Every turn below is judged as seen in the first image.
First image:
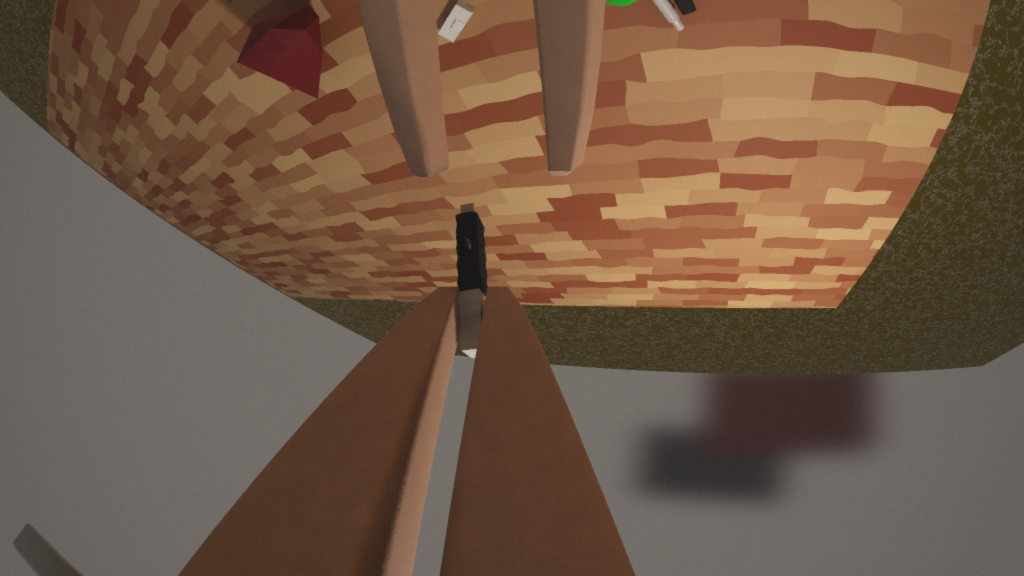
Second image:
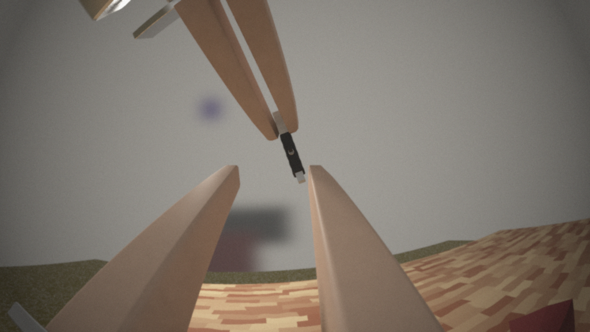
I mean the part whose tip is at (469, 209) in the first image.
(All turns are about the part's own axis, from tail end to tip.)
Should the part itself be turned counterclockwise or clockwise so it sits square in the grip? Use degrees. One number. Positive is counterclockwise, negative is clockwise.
-11
